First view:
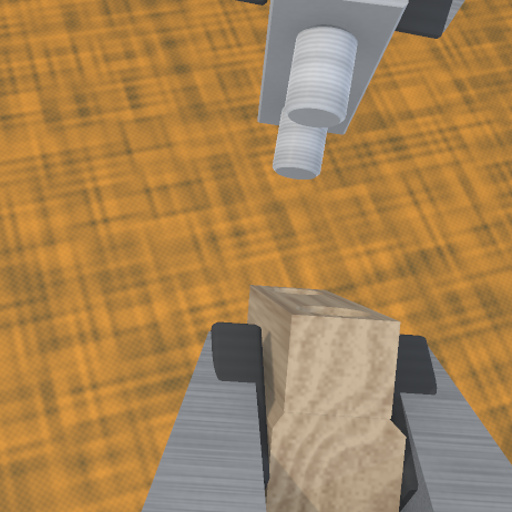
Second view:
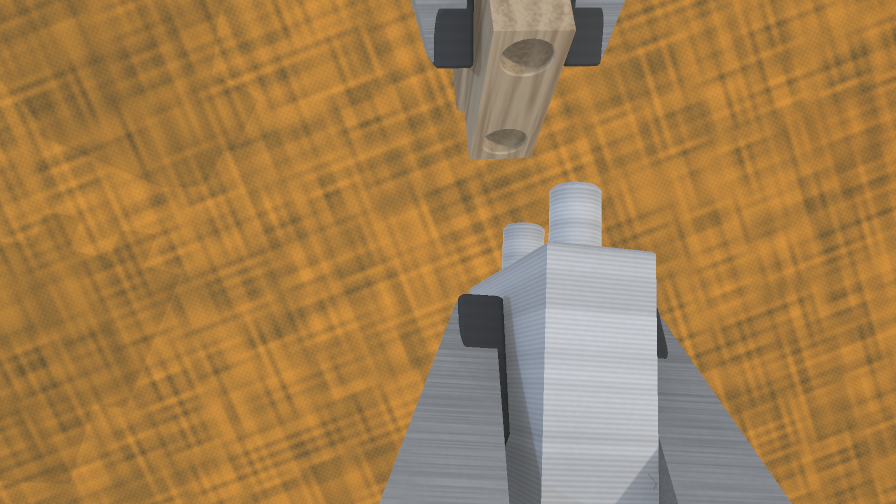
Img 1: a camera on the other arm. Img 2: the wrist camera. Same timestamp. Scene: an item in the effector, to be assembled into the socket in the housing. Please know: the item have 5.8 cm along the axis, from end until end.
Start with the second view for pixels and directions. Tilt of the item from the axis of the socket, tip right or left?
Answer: right

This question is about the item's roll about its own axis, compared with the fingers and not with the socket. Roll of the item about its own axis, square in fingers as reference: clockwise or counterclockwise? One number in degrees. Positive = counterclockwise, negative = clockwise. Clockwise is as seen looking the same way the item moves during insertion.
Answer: -7.2

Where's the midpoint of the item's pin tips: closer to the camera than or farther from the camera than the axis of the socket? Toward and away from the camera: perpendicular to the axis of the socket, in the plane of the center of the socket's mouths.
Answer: farther

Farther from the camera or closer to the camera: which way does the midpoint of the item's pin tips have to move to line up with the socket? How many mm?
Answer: 0.8 mm closer

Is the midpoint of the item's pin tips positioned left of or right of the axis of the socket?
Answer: right

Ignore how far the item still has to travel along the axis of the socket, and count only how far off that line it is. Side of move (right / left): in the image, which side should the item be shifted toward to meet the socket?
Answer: Left

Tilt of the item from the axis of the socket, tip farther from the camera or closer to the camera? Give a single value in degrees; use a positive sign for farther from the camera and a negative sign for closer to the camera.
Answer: -8.9

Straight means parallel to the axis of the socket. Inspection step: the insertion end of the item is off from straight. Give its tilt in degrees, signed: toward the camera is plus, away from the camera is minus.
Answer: 8.9°

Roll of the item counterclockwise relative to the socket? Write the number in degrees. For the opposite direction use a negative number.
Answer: -7.2

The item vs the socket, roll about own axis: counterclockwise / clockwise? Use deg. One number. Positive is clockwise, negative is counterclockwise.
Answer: 7.2

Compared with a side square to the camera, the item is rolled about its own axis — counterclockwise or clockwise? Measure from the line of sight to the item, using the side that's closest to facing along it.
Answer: clockwise
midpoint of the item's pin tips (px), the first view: (303, 149)
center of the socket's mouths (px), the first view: (311, 299)
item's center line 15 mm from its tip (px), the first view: (319, 53)
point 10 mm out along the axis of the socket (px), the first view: (317, 233)
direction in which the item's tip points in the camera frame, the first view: [-0.18, 0.98, -0.11]
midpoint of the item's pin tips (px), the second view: (546, 209)
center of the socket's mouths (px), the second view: (514, 104)
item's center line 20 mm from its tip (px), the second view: (544, 324)
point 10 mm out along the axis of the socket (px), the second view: (521, 150)
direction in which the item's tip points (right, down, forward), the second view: [0.05, -0.98, 0.21]
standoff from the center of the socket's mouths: 22.2 mm
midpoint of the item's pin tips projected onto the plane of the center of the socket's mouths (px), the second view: (531, 103)
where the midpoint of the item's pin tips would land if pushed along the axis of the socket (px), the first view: (291, 298)

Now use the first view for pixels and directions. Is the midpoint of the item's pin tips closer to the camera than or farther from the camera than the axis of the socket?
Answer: closer

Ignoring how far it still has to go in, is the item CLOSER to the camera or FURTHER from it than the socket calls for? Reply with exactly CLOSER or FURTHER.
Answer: CLOSER
